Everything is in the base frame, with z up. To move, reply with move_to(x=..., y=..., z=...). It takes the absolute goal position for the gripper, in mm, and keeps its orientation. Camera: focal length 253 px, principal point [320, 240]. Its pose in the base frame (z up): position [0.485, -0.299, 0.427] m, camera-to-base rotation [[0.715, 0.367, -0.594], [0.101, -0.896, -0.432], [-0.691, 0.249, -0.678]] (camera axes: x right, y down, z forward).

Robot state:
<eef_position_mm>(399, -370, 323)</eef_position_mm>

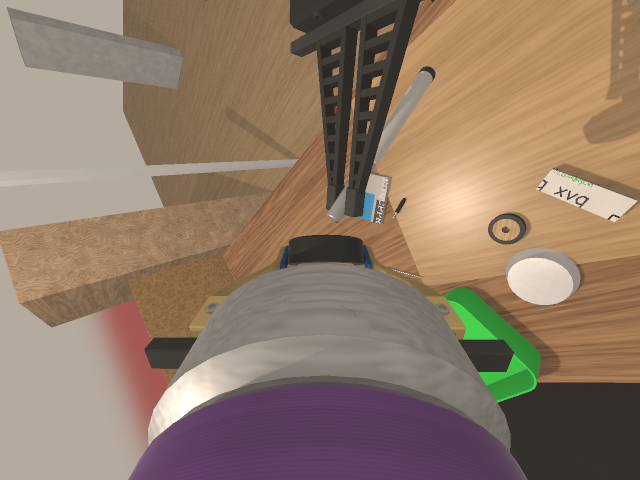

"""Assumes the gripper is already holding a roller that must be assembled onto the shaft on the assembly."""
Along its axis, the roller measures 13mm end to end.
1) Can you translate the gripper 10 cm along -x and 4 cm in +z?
move_to(x=299, y=-370, z=363)
